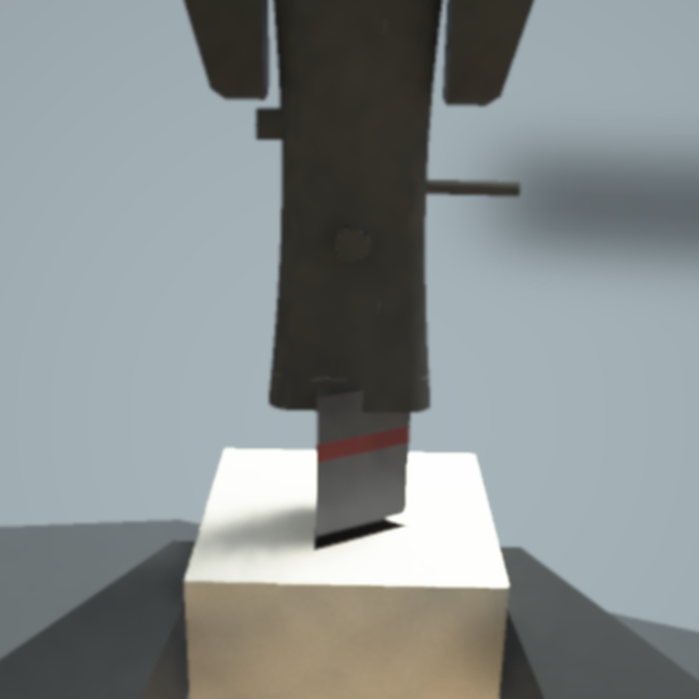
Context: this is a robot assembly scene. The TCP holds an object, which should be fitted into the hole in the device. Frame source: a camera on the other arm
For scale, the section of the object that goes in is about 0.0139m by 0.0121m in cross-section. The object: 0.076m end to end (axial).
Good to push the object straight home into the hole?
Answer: Yes. It's lined up and straight, so guide it straight in.
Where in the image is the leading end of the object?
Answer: (347, 512)
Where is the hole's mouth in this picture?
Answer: (347, 524)
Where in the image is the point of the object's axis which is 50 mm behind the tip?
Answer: (355, 135)
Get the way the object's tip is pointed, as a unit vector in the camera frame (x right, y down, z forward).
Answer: [-0.03, 0.93, 0.37]
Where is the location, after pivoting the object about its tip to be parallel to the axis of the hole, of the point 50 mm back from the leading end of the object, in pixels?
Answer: (355, 135)
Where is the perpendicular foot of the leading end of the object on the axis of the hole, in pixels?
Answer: (347, 512)
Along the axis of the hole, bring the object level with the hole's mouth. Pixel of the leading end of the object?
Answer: (347, 524)
